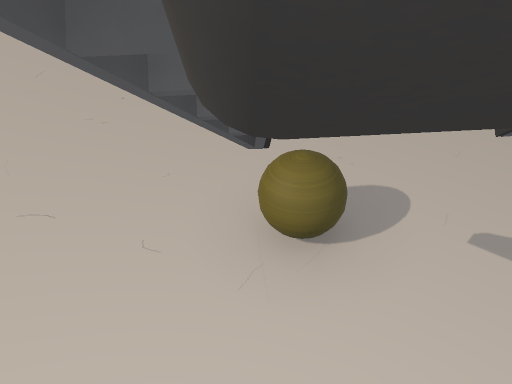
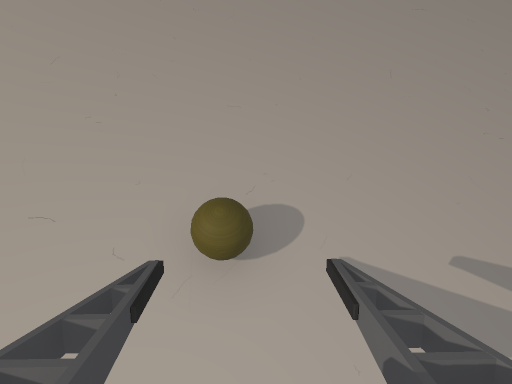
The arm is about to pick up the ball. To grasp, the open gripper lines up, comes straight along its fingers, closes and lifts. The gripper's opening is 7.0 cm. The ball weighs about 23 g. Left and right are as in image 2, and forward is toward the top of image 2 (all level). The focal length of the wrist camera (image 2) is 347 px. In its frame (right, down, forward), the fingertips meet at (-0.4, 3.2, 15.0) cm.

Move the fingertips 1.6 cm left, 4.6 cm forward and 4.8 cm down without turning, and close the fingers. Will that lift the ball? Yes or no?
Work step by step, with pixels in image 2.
Open fingertips: (165, 234) and (278, 233)
Their height above the table: 3.2 cm
Way in: clear.
The fingers overlap it by 0.5 cm from their tips.
They meet a corner or a slope.
That's too steep for friction to hold.
Answer: No

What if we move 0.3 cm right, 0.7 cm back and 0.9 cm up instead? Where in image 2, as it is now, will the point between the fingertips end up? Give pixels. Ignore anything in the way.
(252, 272)
